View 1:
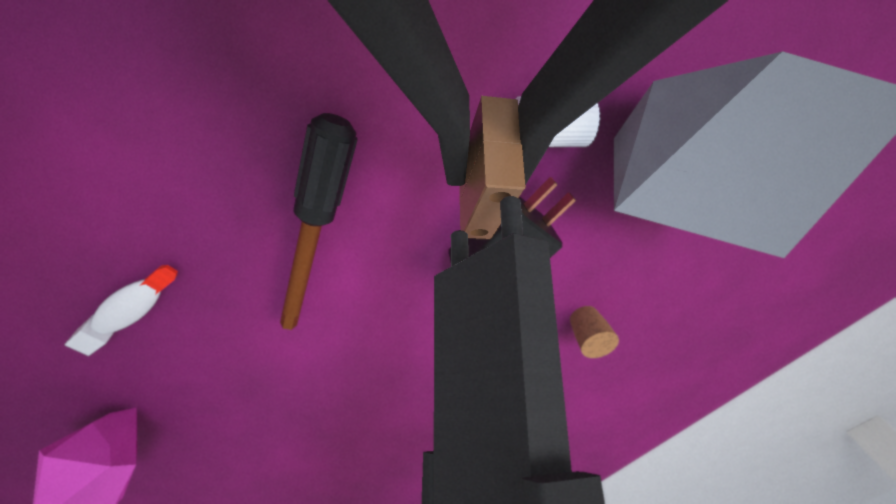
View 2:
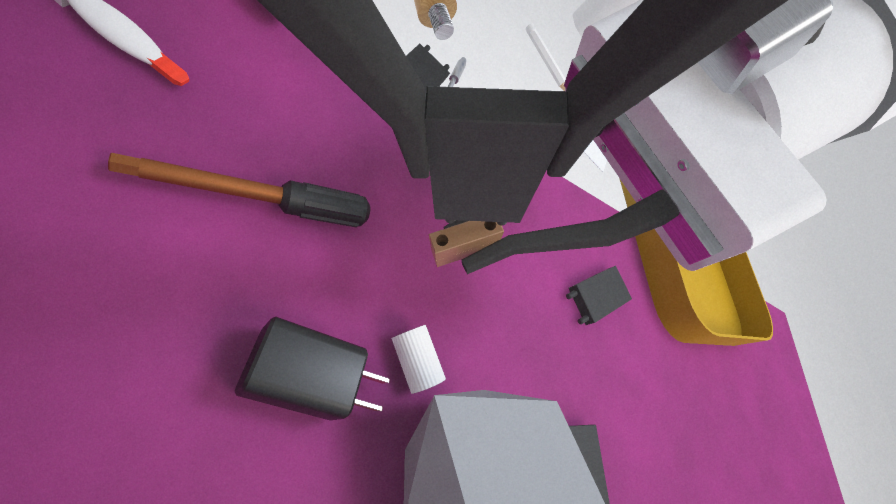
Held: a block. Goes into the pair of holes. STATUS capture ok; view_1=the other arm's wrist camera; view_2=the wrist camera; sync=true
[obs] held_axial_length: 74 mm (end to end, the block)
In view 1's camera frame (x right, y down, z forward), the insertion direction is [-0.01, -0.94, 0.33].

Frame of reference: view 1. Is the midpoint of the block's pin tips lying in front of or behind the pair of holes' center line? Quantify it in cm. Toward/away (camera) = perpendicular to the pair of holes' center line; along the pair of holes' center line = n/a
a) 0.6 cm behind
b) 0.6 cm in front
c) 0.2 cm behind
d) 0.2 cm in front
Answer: b
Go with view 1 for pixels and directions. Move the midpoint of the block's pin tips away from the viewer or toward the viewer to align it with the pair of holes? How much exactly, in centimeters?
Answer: 0.6 cm away
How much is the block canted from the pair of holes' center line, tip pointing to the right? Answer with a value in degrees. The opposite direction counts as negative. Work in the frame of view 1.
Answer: 0
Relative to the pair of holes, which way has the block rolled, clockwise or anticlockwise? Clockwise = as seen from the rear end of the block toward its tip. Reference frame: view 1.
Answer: Clockwise
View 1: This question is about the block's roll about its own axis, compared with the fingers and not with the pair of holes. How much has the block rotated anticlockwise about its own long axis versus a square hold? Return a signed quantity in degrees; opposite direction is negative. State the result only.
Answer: -3
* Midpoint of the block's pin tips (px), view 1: [482, 217]
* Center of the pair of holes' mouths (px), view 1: [488, 216]
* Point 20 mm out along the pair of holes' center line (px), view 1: [492, 295]
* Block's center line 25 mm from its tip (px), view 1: [487, 324]
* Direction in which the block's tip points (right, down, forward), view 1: [-0.01, -0.94, 0.33]
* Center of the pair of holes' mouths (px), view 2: [466, 232]
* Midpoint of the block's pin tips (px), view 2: [475, 219]
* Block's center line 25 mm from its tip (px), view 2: [480, 194]
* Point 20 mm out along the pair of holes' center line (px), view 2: [468, 214]
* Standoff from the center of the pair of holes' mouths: 0.3 cm
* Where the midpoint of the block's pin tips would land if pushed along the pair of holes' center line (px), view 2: [475, 222]
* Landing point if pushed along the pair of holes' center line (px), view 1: [481, 207]
